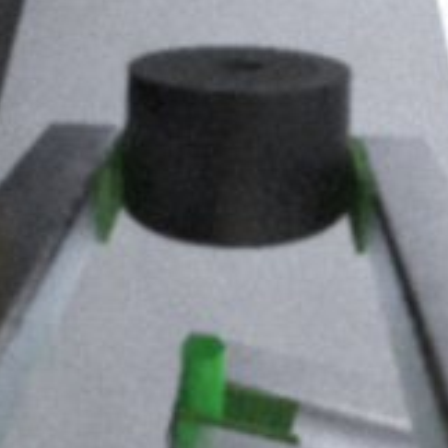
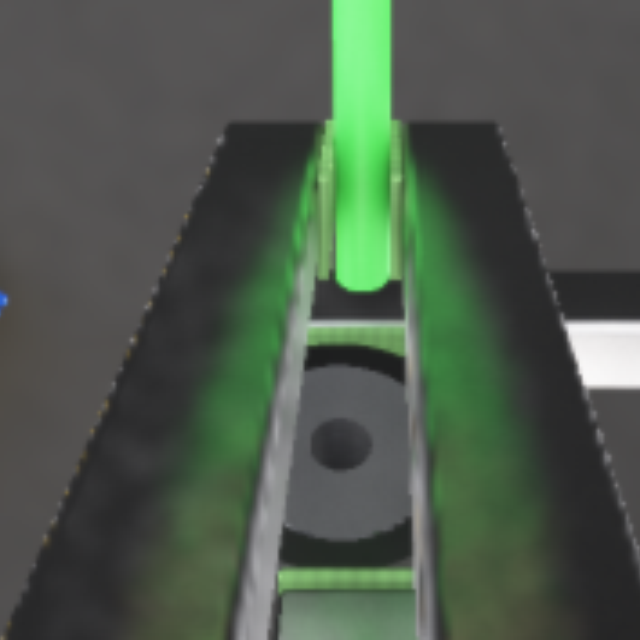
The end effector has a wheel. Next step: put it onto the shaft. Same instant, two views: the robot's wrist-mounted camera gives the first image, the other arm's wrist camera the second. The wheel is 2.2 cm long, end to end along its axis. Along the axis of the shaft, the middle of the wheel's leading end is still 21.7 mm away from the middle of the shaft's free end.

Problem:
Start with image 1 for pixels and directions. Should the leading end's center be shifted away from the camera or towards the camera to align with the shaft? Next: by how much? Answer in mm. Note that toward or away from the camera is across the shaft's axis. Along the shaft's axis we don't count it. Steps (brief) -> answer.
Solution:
Image 1: leading end at [235, 202], shaft at [203, 346]
Image 2: leading end at [340, 443], shaft at [362, 272]
Let g be the gap along the axis, d the offset away from image 1's camera, and s the offset to the right in image 1
s ≈ 4.1 mm
In image 1 it looks 19.9 mm out along the axis: 0.86 g + 0.51 d - 0.01 s = 19.9
In image 2 it looks -3.0 mm across the axis (right is positive): -1.0 d - 0.06 s = -3.0
Solving: g = 21.6 mm, d = 2.8 mm
So: towards, 2.8 mm

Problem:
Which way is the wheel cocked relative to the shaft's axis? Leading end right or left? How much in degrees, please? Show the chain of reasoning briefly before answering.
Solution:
Leading end at [235, 202]
20 mm back along its center line: [240, 77]
If it were straight, that would be at [241, 79]
The difference has a component of 1.1 px left
At about 6.15 px/mm, that's 1.1 / 6.15 = 0.2 mm
Its tail end leans asin(0.2 / 20) = 1° that way, so its leading end points right
So: right, 1 degree

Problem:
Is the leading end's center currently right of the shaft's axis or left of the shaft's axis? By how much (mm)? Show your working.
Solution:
Leading end at [235, 202], shaft at [203, 346]
Gap along the axis ≈ 21.7 mm
Pushed straight on, it lands at [229, 336]
Its miss has a component of 25.6 px right
Scale that way ≈ 6.26 px/mm
Offset = 25.6 / 6.26 = 4.1 mm
So: right, 4.1 mm

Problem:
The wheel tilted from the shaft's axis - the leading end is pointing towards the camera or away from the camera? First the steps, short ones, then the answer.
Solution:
Leading end at [235, 202]
20 mm back along its center line: [240, 77]
If it were straight, that would be at [241, 79]
The difference has a component of 1.6 px away from the camera
At about 1.66 px/mm, that's 1.6 / 1.66 = 1.0 mm
Its tail end leans asin(1.0 / 20) = 3° that way, so its leading end points towards the camera
So: towards
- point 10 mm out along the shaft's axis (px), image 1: [206, 283]
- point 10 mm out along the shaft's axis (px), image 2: [363, 341]
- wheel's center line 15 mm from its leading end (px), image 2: [336, 540]
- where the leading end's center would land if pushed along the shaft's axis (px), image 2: [339, 294]
